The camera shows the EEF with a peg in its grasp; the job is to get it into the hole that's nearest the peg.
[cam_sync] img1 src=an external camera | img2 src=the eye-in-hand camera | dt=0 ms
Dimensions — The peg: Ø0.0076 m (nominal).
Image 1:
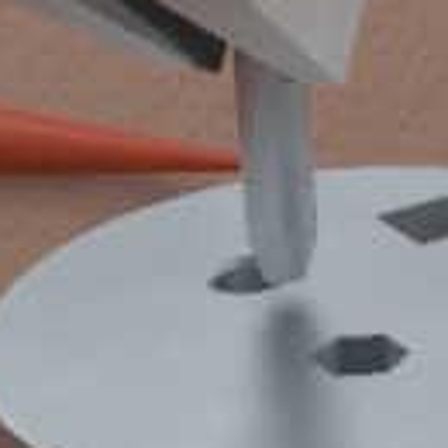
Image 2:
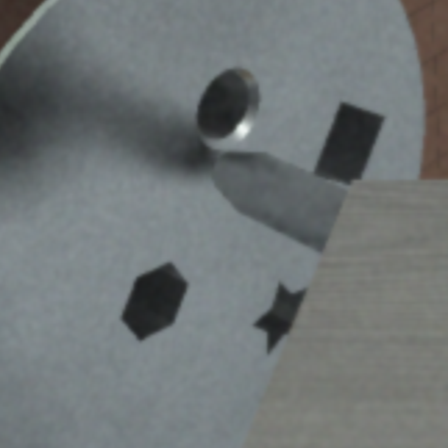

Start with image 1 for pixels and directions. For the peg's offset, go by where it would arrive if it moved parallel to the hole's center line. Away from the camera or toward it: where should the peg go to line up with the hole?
Away from it
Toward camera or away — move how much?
5 mm away from the camera.
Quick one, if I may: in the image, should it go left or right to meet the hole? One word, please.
left
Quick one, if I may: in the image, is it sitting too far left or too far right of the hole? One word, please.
right
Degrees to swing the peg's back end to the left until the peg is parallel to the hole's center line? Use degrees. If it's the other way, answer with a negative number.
0
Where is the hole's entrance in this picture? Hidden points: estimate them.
[248, 274]
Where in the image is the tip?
[285, 274]
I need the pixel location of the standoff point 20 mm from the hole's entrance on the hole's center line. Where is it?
[234, 103]
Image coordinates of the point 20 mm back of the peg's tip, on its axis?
[272, 99]
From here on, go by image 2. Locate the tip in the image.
[227, 170]
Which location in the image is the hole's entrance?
[228, 109]
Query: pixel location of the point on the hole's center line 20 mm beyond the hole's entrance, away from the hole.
[357, 166]
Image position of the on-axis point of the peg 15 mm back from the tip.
[322, 215]
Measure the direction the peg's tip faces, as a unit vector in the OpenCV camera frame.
[-0.79, -0.36, 0.50]
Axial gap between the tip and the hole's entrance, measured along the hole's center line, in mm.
2 mm
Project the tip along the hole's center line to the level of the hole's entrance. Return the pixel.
[214, 164]
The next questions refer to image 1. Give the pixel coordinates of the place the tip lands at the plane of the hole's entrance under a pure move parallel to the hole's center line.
[286, 292]
